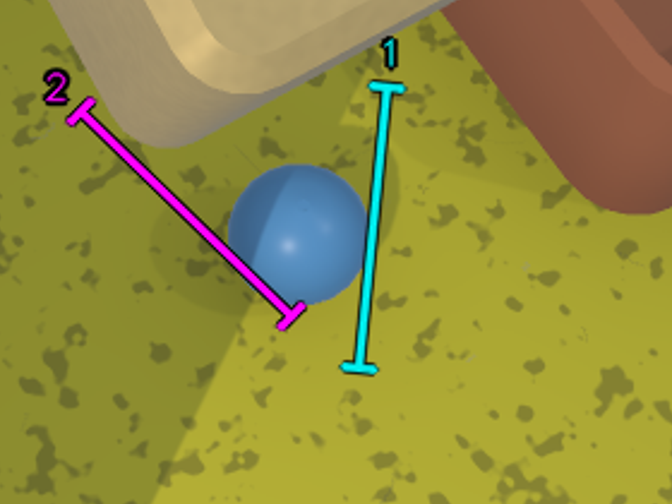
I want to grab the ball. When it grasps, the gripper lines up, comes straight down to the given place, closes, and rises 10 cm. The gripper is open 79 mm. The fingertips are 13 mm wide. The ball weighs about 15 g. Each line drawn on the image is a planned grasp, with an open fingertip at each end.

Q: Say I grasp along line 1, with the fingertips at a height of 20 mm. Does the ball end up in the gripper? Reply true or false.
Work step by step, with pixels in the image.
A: Open fingertips: [359, 368] and [387, 87]
Way in: clear.
The fingers overlap it by 12 mm from their tips.
They only catch its edge, so the first finger pushes it aside.
Answer: false
